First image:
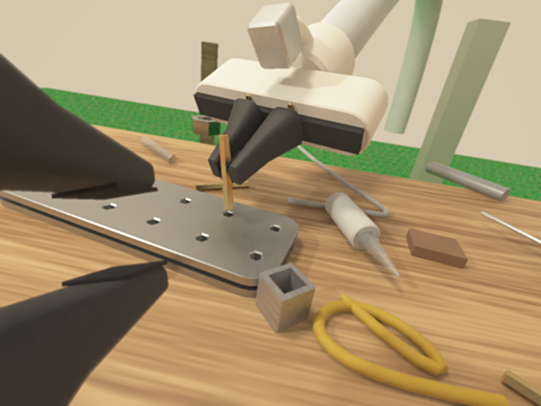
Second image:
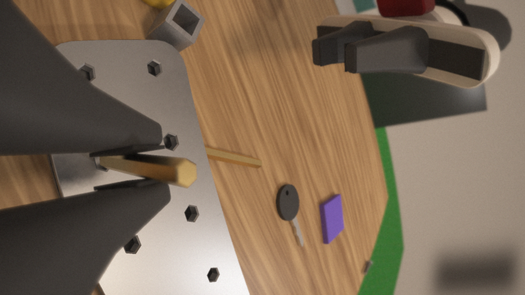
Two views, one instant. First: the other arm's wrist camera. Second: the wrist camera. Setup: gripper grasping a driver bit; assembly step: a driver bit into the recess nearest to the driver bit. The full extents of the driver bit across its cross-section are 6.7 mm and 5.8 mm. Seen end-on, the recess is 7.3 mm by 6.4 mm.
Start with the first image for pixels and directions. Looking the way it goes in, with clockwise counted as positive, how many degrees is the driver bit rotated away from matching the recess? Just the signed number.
+9

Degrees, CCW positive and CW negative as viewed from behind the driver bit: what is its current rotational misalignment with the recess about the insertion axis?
-9°

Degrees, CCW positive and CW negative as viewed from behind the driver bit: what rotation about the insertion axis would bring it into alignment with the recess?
9°

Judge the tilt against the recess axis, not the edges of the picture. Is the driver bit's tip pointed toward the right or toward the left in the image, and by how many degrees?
Toward the right, 7°

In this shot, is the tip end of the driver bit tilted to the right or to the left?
It's tilted to the right.

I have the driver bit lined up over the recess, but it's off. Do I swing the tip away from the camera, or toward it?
Away from the camera.

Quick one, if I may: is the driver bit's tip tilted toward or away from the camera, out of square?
Toward
